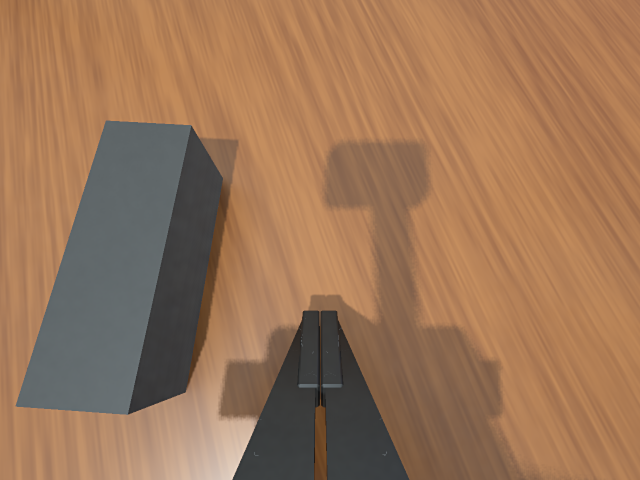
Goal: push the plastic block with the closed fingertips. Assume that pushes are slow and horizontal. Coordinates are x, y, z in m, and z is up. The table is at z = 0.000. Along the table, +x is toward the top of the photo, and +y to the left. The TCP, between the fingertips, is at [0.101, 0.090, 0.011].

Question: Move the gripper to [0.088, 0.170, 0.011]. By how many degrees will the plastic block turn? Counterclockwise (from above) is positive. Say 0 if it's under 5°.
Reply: -42

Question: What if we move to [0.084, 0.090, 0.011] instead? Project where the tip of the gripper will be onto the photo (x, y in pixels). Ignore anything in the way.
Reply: [320, 377]

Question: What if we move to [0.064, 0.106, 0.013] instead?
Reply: [265, 452]
